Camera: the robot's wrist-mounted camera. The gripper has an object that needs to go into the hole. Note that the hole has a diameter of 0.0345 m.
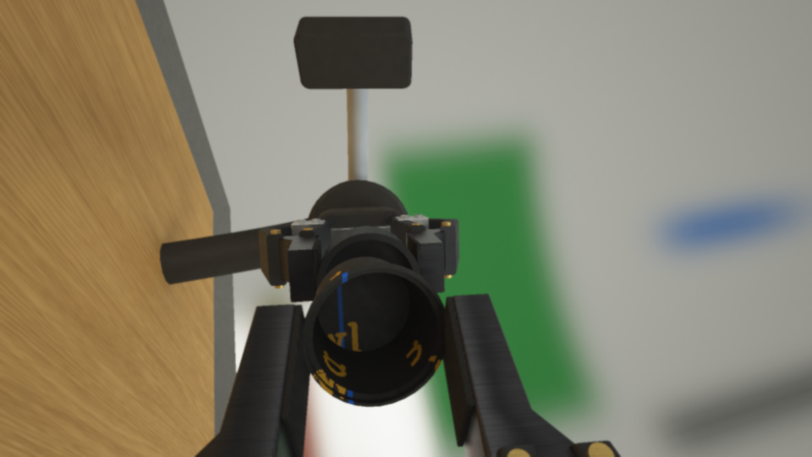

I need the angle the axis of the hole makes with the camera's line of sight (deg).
14°
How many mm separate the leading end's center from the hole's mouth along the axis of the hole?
Can't tell exactly from nearly end-on: about 14 to 32 mm. A side view would help.
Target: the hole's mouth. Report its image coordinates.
(369, 285)
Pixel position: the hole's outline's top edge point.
(369, 239)
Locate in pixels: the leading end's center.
(364, 305)
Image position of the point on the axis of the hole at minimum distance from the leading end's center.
(374, 305)
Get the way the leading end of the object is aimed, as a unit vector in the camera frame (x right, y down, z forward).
[-0.21, -0.11, 0.97]
